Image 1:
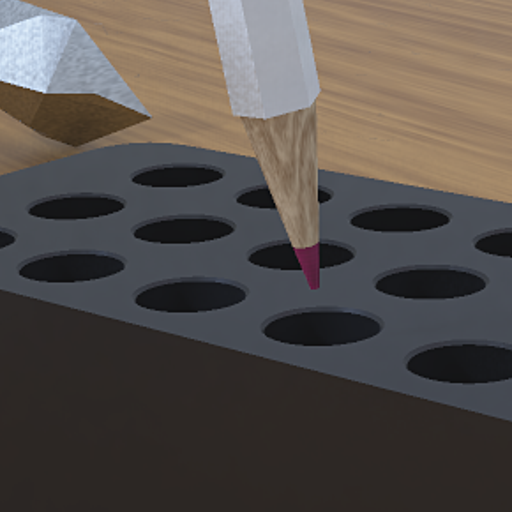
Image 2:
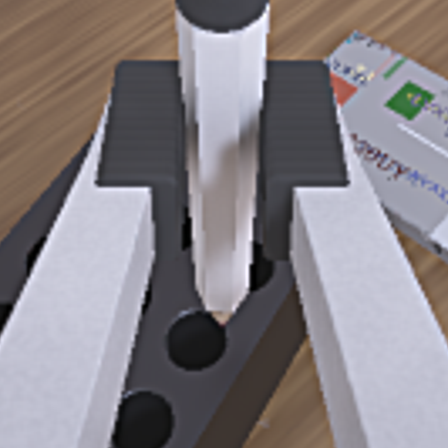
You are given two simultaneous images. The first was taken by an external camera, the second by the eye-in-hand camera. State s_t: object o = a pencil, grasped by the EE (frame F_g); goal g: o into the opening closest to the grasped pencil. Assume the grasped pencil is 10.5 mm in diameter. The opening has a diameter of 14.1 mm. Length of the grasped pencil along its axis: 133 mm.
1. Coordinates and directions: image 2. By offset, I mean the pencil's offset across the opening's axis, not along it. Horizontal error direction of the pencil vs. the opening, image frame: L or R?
R
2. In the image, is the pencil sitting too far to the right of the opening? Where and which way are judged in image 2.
Yes
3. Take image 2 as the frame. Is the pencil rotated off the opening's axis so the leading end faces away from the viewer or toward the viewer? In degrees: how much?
Away, 10°
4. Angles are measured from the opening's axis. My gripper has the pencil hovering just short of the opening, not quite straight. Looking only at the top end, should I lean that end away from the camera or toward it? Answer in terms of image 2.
Away from the camera.
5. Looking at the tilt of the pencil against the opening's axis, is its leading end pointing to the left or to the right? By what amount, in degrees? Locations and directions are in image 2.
Left, 4°
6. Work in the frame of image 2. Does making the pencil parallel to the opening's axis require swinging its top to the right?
No
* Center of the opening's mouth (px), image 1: (322, 325)
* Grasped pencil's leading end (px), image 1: (314, 287)
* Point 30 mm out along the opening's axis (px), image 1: (315, 82)
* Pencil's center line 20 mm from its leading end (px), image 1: (282, 128)
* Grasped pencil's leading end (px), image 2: (222, 323)
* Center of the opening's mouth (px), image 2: (195, 339)
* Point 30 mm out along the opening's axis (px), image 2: (176, 276)
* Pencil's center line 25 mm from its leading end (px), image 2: (222, 286)
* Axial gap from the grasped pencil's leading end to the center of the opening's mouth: 6.9 mm
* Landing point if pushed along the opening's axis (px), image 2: (225, 336)
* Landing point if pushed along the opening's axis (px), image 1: (316, 344)
